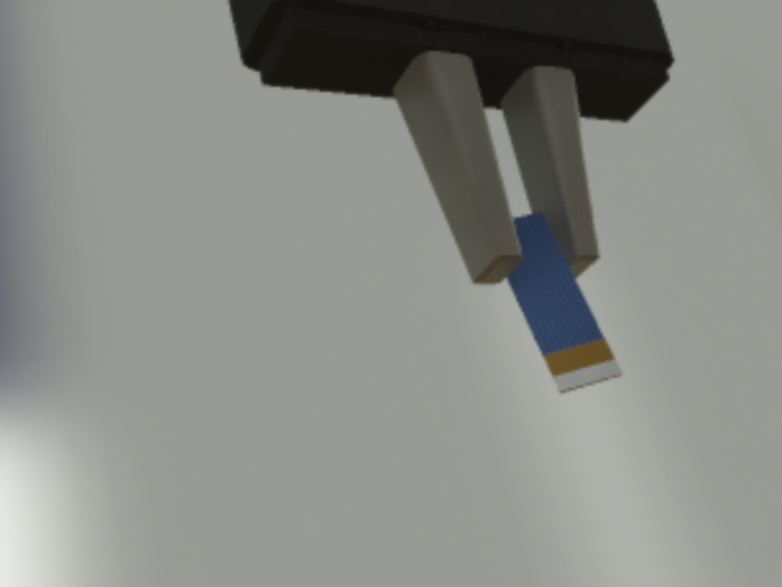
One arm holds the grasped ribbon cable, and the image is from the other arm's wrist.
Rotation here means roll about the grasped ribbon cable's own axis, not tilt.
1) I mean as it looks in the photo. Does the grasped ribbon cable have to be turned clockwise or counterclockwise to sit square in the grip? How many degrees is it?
clockwise, 19.7°
